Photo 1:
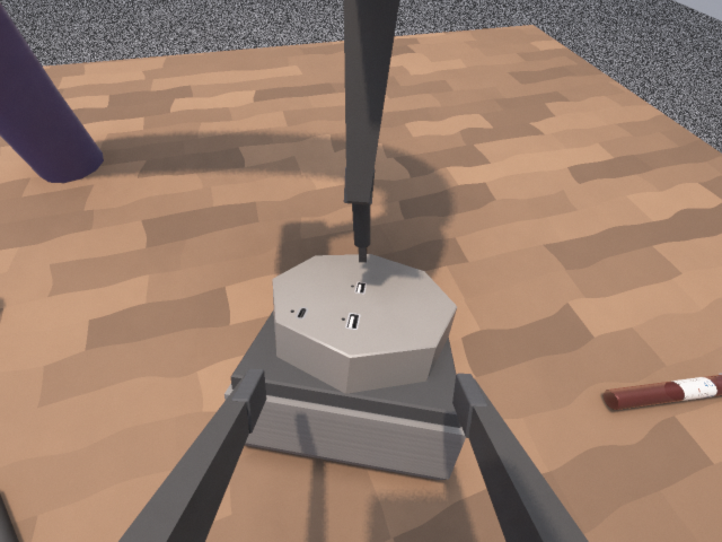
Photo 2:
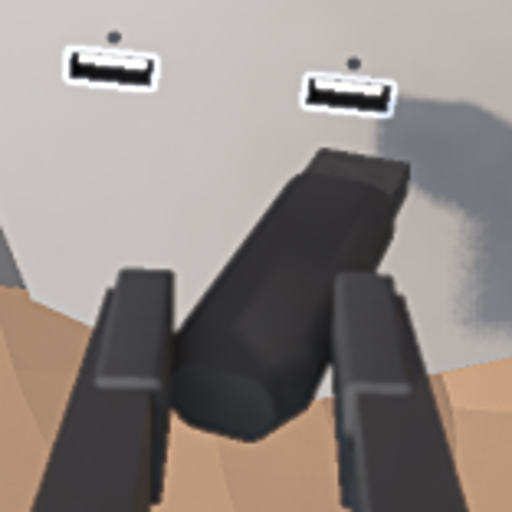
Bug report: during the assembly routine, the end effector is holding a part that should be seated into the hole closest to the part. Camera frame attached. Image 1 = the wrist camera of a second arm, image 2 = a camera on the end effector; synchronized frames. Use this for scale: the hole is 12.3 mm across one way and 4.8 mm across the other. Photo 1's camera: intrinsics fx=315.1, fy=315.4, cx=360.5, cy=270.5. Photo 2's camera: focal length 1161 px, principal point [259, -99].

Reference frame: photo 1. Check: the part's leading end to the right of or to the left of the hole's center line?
Left

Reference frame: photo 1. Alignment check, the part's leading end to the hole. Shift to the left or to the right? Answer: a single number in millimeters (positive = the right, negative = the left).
0.9

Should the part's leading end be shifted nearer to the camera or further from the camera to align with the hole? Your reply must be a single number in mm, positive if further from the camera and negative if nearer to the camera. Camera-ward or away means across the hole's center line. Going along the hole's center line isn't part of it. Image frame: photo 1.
-0.6

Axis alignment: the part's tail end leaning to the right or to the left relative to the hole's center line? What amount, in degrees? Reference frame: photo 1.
Left, 6°

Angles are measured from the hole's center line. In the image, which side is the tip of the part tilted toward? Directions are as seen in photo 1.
Right

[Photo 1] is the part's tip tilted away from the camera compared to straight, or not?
yes

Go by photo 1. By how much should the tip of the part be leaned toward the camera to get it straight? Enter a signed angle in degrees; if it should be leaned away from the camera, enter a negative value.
19°
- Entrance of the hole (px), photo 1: [360, 287]
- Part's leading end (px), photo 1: [363, 255]
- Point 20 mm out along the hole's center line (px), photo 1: [364, 258]
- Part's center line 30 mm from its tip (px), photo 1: [361, 213]
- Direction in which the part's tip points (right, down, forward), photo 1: [0.03, 0.69, 0.72]
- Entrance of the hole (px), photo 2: [348, 94]
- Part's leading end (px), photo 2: [363, 170]
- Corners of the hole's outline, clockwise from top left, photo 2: [309, 75], [392, 85], [387, 113], [304, 104]
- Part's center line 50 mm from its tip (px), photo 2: [224, 397]
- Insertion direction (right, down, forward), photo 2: [0.01, -0.33, 0.94]
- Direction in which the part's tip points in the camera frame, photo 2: [0.33, -0.19, 0.93]
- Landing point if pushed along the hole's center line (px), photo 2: [353, 89]
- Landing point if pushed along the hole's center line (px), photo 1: [359, 287]
